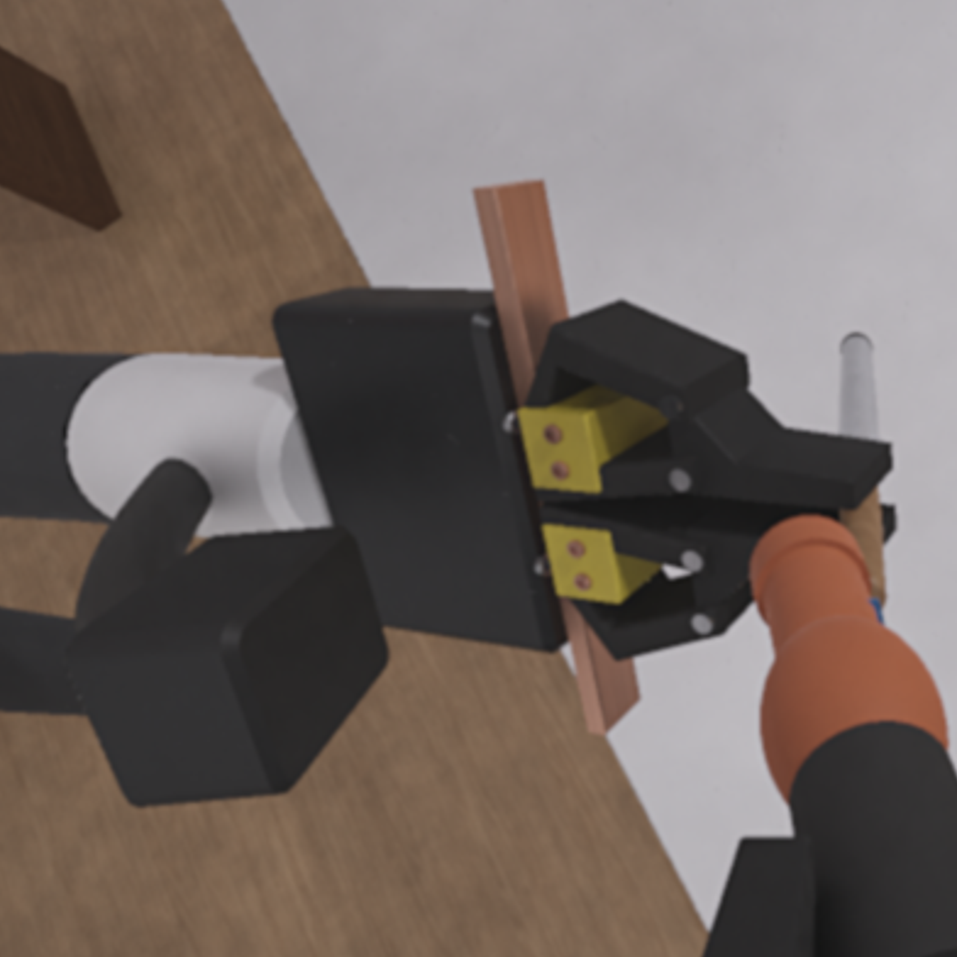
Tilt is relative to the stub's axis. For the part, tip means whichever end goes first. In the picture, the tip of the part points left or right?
left
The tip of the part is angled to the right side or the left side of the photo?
It is angled to the left side.
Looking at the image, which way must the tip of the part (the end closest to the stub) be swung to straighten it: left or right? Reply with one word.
right
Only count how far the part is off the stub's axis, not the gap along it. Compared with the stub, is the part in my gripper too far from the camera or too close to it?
It's too close to the camera.
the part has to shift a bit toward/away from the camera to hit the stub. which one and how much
away, 8.7 mm
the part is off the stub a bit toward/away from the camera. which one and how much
toward, 8.7 mm
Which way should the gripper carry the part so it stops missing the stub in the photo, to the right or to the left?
It should carry it to the right.
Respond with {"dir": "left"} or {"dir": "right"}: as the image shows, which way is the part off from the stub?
{"dir": "left"}
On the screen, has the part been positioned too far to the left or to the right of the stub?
It has been positioned too far to the left.
